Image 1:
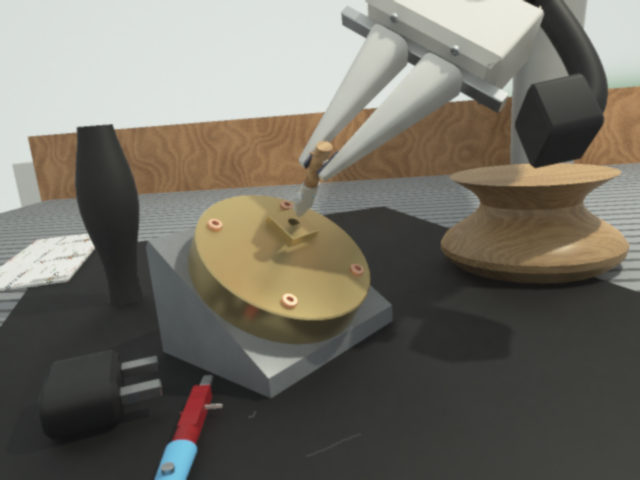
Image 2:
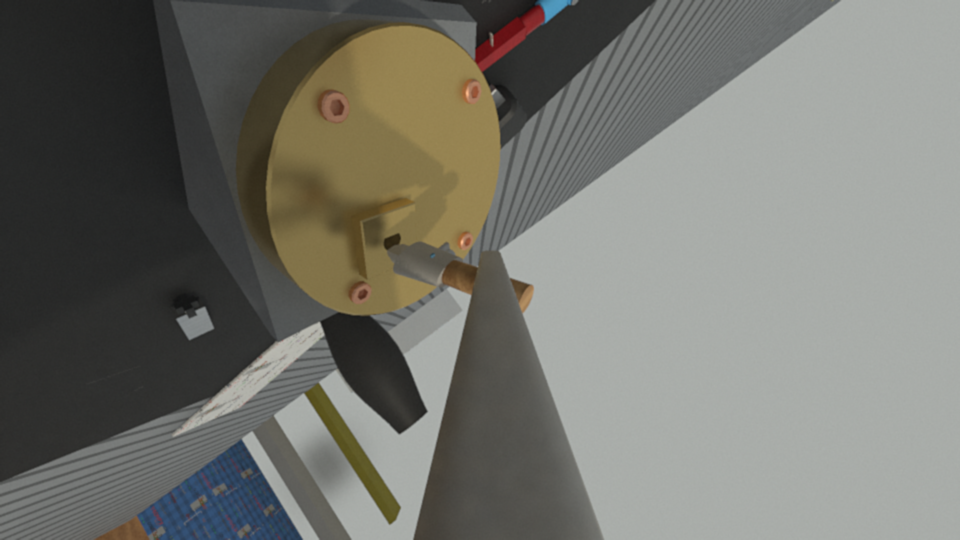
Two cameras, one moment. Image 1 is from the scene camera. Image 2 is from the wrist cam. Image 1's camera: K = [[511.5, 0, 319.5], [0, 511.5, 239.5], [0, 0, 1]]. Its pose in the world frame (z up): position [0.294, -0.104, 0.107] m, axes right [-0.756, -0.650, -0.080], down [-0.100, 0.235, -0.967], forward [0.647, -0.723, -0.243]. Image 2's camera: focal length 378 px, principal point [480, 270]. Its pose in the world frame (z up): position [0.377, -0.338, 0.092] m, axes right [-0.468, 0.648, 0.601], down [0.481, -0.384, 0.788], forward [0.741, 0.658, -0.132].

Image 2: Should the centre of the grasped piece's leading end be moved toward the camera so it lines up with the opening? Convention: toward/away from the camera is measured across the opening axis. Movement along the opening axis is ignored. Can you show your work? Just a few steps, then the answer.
Image 2: leading end at [391, 250], opening at [392, 241]
Image 1: leading end at [299, 215], opening at [294, 222]
Let g be the gap along the axis, d the offset away from image 2's camera, and s the offset downward in image 2
s ≈ 2.5 mm
In image 2 it looks 1.1 mm out along the axis: 0.71 g + 0.7 d - 0.01 s = 1.1
In image 1 it looks 1.2 mm across the axis (right is positive): -0.97 d - 0.22 s = 1.2
Solving: g = 3.4 mm, d = -1.8 mm
Answer: No
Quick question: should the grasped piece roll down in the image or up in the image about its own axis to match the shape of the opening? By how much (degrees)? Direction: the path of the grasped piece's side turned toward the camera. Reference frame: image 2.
Up, 7 deg
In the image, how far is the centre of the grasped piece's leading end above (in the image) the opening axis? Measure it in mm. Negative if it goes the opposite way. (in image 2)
-2.5
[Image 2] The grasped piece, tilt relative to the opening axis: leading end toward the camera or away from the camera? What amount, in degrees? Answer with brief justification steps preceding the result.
If it were straight, the grasped piece would be seen about 46° from end-on
It's seen about 50° from end-on
Its rear end leans 50 - 46 = 4° away from the camera, so its leading end points toward the camera
Answer: Toward, 4 deg
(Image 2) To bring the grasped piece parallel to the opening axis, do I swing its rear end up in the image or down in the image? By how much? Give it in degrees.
Down, 8 deg
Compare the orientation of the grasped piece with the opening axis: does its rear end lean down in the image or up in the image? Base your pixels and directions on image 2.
Up
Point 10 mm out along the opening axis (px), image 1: [300, 206]
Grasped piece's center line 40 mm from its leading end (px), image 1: [323, 150]
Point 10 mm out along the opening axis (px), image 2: [415, 253]
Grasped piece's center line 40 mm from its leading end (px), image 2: [517, 296]
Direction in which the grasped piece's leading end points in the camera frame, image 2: [-0.85, -0.29, 0.44]
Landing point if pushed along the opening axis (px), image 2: [384, 246]
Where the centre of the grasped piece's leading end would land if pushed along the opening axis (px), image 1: [297, 220]
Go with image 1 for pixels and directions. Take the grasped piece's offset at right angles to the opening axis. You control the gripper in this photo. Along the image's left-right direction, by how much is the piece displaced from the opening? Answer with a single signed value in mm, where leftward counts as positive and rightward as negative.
-1.2 mm
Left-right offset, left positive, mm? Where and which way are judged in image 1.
-1.2 mm
